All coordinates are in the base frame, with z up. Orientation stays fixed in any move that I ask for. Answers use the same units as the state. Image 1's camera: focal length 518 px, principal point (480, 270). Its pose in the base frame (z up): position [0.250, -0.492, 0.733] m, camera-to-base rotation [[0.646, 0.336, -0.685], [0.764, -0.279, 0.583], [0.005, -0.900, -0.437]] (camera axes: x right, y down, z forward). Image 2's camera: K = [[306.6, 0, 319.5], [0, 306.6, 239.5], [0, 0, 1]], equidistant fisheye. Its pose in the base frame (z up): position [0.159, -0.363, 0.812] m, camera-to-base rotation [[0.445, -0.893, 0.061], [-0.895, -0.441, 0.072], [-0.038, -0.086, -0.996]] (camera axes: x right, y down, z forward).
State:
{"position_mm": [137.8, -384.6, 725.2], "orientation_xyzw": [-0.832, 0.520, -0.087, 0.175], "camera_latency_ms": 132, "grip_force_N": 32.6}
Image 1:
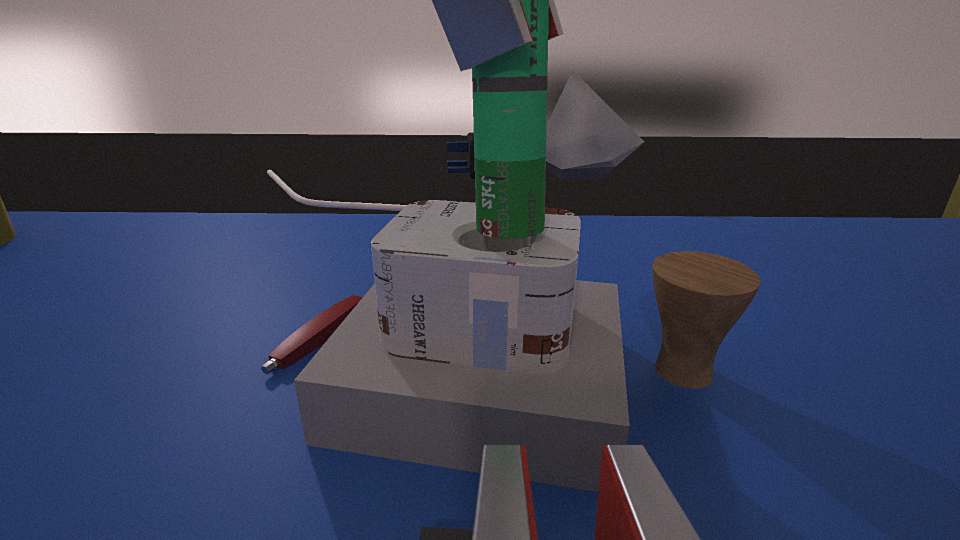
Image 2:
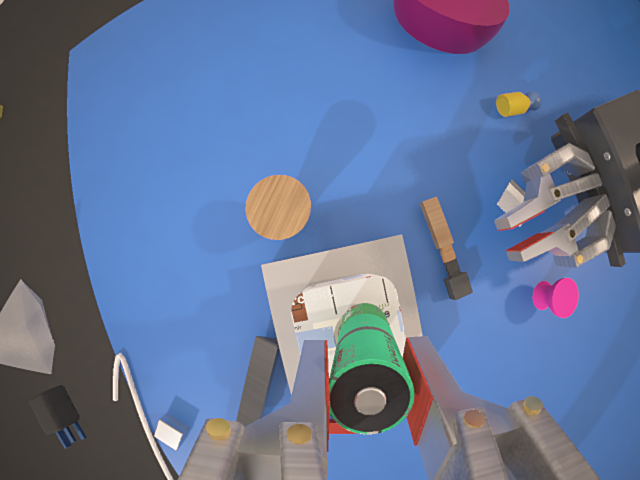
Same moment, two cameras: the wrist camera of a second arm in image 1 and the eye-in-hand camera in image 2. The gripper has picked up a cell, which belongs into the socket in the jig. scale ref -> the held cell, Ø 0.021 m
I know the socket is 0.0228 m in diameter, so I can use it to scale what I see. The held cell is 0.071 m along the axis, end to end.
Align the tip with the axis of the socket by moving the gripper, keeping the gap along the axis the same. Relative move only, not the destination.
[-5.0, -2.0, 0.0]
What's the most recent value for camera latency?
132 ms
